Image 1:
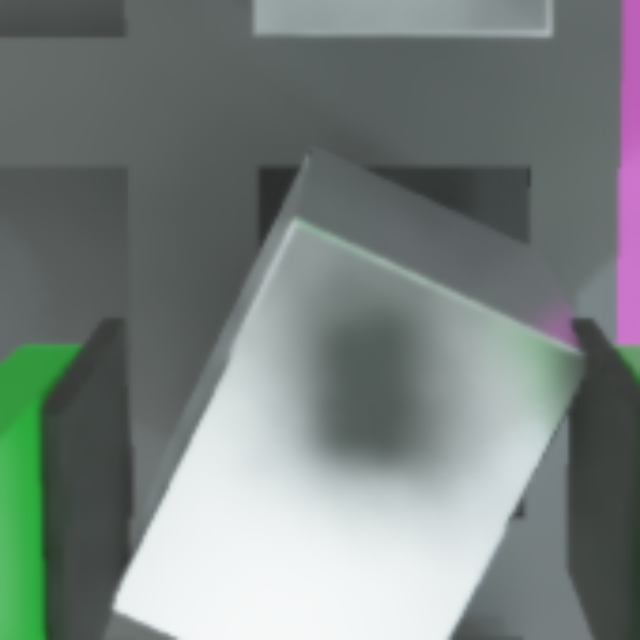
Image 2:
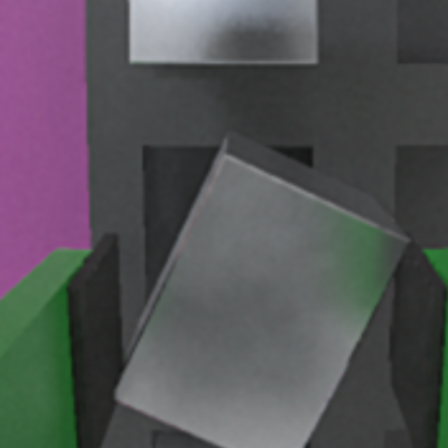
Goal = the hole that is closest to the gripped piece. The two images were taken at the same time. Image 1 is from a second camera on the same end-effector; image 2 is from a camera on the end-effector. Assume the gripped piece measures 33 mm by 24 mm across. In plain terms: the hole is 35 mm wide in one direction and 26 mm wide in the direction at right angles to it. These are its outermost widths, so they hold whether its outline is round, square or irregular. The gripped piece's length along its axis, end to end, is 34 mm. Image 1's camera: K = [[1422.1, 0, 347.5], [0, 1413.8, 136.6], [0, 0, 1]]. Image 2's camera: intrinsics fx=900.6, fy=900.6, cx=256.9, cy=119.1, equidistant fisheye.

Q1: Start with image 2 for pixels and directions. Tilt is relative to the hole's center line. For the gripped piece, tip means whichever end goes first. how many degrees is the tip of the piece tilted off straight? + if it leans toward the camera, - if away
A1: -2°

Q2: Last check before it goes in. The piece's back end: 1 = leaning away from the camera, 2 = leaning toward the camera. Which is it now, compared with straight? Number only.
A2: 2

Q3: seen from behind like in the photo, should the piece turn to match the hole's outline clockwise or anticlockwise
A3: anticlockwise

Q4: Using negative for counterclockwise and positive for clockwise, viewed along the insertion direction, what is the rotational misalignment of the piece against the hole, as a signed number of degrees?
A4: +25°

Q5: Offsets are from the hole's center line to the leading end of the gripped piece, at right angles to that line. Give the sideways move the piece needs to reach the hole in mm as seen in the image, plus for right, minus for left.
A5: -4 mm

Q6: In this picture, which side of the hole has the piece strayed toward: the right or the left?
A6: It has strayed toward the right.

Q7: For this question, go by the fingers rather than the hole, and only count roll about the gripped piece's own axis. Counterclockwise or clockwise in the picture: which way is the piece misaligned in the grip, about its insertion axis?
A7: clockwise
